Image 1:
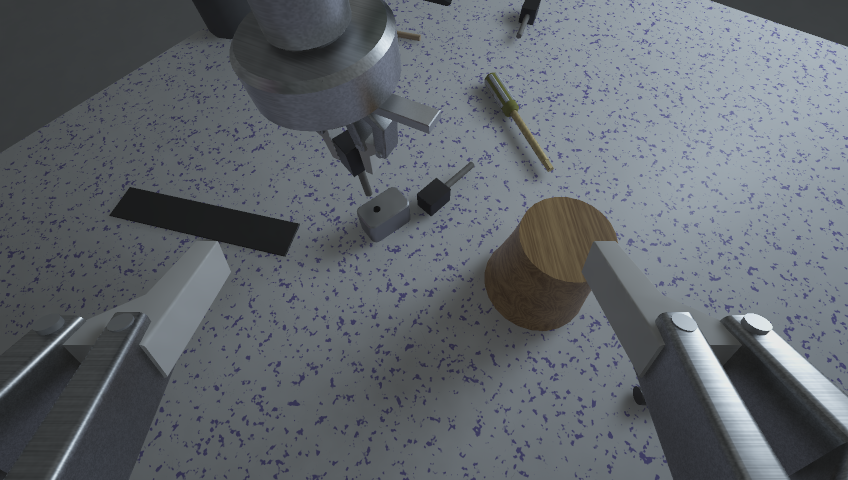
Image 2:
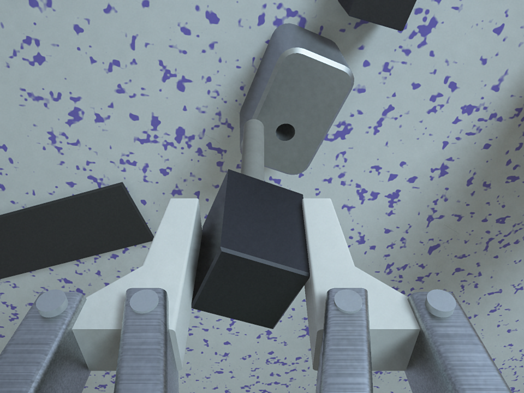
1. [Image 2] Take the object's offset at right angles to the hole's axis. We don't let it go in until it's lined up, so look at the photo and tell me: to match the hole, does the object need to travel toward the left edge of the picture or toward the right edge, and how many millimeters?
Toward the right edge, 10 mm
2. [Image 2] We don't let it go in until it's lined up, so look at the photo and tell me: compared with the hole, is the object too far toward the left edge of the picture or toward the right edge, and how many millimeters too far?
Toward the left edge, 10 mm
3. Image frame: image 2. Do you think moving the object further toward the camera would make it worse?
Yes
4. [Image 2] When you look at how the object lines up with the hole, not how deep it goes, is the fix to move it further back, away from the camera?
Yes
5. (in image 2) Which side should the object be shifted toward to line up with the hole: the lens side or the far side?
the far side
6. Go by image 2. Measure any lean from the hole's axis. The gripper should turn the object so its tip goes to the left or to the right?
So the tip goes to the left.
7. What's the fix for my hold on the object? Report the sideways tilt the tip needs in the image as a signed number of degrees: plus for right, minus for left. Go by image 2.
-3°
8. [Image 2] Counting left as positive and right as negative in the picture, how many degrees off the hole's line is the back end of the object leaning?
3°
